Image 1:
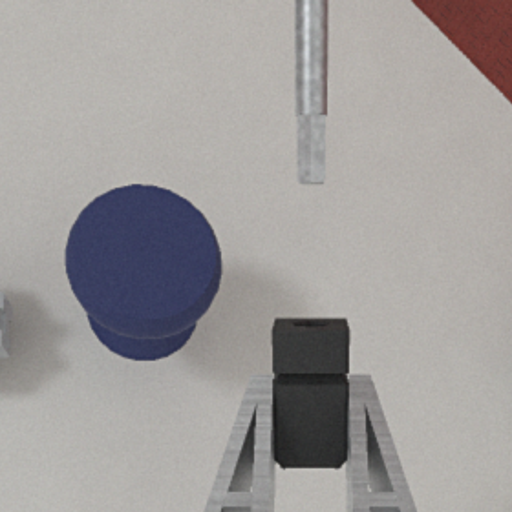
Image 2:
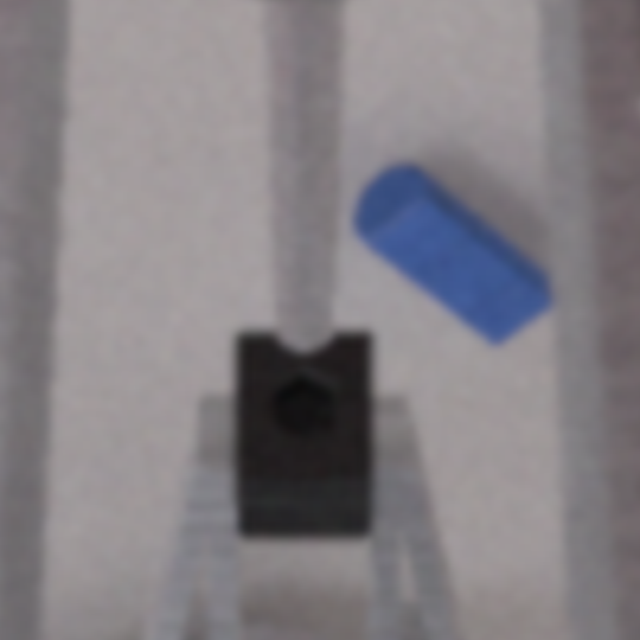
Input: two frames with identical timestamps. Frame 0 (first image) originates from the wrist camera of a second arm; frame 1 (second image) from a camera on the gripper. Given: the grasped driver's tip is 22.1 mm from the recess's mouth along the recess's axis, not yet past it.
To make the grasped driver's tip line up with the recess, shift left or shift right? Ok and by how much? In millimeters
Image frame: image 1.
0 mm
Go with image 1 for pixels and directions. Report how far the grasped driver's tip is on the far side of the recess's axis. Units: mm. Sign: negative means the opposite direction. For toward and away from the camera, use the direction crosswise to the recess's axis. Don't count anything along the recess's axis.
0
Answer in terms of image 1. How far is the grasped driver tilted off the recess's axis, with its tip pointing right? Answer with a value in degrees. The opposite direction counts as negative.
0
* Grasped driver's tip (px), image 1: [311, 184]
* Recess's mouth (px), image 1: [310, 323]
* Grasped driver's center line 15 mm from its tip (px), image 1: [311, 79]
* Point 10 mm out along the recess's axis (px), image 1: [310, 262]
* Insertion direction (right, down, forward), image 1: [0.00, 0.95, 0.31]
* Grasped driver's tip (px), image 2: [304, 324]
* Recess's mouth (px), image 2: [304, 403]
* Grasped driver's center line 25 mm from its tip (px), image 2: [304, 216]
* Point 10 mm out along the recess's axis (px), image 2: [304, 369]
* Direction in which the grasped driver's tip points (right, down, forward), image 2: [-0.03, 0.51, 0.86]
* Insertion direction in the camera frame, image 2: [-0.03, 0.51, 0.86]
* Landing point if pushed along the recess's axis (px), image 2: [304, 403]
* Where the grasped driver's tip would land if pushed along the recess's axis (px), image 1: [310, 323]
